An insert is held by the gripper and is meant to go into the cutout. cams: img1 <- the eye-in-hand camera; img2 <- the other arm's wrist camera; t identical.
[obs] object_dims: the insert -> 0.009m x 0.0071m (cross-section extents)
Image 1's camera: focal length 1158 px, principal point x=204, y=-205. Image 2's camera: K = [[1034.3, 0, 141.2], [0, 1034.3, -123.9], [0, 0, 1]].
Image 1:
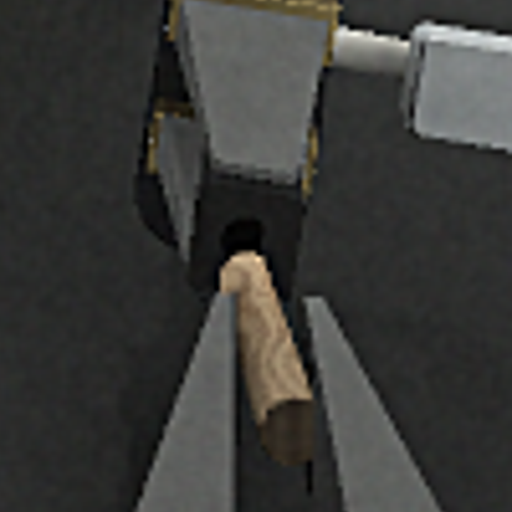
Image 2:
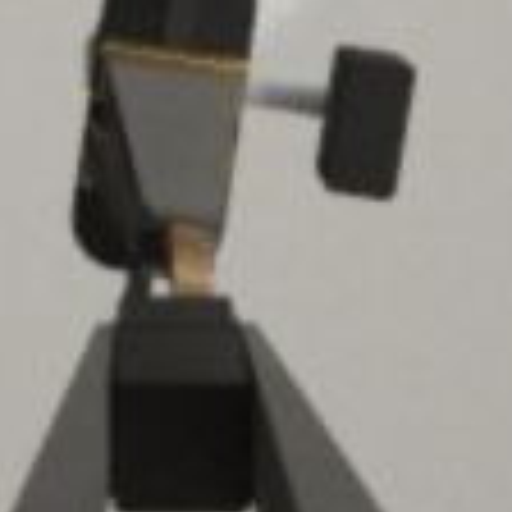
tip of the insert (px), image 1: x=246, y=279
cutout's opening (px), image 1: x=246, y=242
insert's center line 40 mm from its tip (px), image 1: x=290, y=418
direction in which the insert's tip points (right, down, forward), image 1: [-0.11, -0.03, 0.99]
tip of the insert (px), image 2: x=191, y=295
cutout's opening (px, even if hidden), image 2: x=175, y=353
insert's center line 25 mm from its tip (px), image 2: x=185, y=234
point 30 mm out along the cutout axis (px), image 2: x=170, y=284
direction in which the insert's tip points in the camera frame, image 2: [0.01, 0.14, -0.99]
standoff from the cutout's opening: 26.8 mm
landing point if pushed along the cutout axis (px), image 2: x=199, y=358
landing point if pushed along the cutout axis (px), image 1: x=244, y=219

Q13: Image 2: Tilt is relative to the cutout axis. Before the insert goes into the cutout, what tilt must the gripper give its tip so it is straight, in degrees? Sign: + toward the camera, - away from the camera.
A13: +7.9°

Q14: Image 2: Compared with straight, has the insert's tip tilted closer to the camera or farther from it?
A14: Farther from the camera.

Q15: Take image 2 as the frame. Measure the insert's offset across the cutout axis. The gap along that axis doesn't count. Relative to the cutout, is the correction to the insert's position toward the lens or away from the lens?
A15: Toward the lens

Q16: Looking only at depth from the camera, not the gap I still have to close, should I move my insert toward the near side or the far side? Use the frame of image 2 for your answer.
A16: Toward the near side.

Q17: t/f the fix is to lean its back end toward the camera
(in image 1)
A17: true
